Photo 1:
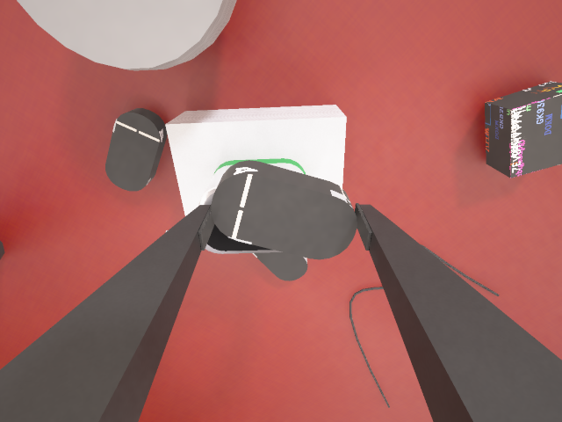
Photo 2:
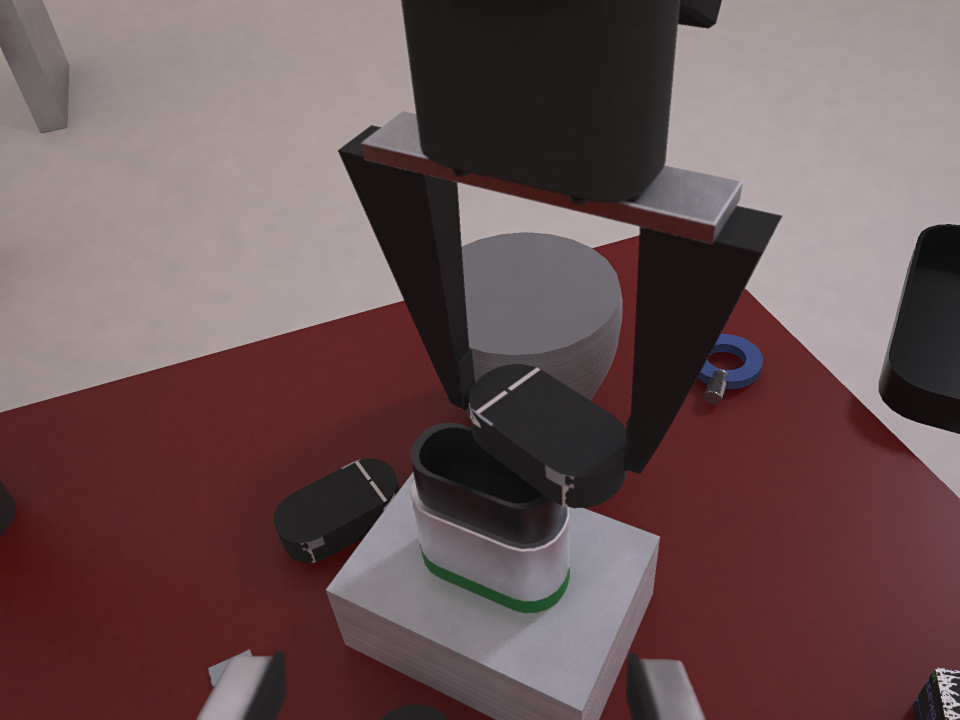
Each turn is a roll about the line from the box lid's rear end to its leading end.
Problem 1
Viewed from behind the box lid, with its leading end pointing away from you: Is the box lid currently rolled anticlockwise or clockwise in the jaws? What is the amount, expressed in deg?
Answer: Clockwise, 17°

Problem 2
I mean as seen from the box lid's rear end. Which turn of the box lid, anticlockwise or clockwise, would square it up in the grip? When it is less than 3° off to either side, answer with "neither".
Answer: Anticlockwise

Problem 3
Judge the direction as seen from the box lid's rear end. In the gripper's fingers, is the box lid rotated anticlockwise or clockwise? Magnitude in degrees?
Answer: Clockwise, 17°
